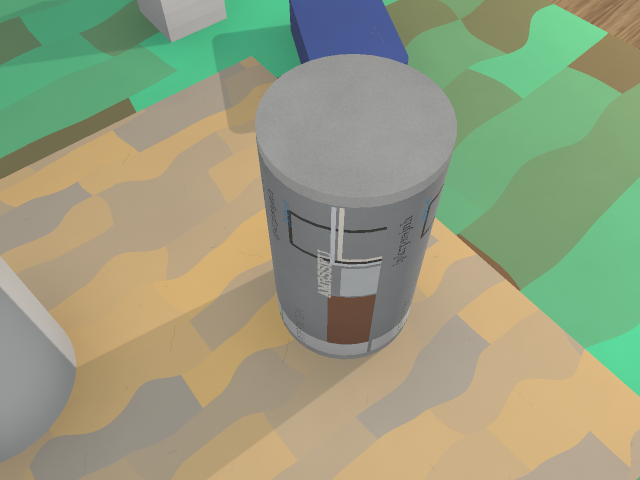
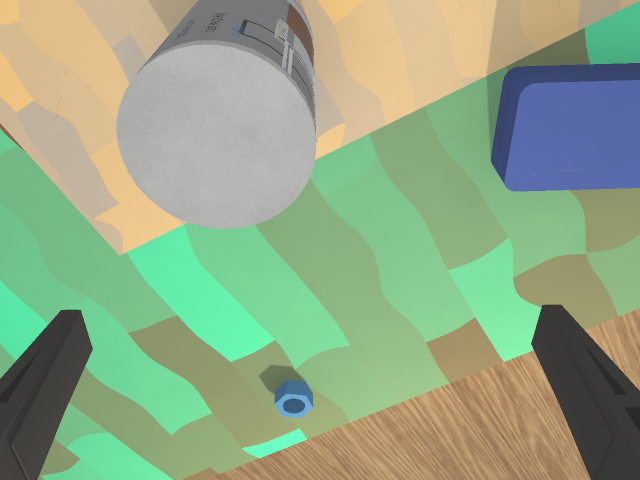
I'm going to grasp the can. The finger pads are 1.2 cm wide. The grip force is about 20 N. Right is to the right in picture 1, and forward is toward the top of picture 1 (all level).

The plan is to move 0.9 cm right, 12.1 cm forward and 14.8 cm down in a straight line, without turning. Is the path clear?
Yes
